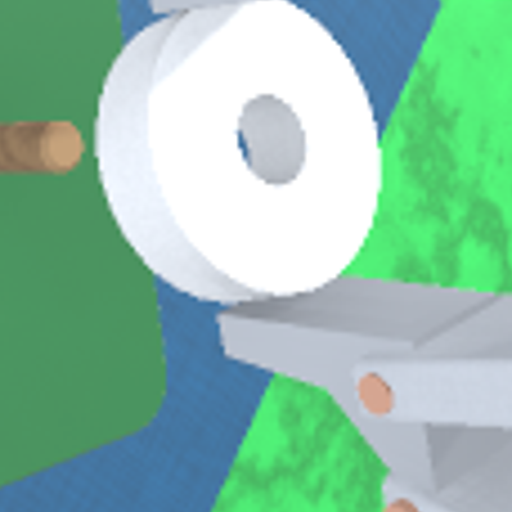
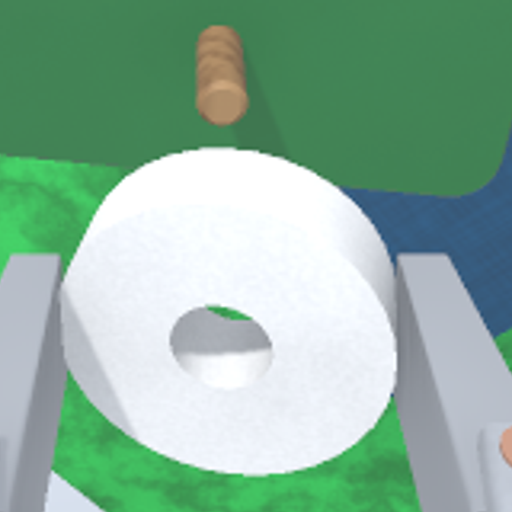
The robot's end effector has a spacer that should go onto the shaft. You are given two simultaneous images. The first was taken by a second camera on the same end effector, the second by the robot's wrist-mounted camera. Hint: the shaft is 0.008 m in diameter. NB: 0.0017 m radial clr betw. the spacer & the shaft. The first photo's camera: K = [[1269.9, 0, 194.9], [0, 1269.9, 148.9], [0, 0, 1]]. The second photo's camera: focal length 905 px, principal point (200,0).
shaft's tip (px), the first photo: (65,146)
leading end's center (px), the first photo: (216,156)
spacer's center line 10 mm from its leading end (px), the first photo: (268,140)
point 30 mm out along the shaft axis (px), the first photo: (200,143)
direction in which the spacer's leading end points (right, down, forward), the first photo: [-0.62, 0.19, 0.76]
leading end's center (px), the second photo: (236,282)
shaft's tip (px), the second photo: (222,106)
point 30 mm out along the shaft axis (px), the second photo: (228,223)
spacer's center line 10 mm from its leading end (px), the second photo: (222,342)
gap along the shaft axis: 36.6 mm
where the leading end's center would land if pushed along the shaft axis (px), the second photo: (227,127)
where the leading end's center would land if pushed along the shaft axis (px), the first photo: (47,158)
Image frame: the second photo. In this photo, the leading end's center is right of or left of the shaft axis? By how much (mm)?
right, 0.6 mm
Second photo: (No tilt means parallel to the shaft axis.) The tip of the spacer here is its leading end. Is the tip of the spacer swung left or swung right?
It's swung right.
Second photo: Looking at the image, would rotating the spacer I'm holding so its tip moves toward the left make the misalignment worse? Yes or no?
No
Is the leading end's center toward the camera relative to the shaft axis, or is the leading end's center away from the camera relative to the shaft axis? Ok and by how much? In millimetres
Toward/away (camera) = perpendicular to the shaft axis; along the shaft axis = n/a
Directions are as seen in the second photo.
away, 3.7 mm
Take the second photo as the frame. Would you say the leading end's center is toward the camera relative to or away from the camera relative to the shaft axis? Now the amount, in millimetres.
away, 3.7 mm
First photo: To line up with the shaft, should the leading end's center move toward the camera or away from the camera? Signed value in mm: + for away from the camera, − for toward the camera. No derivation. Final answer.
3.4
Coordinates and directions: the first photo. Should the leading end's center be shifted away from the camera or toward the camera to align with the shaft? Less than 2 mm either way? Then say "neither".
away
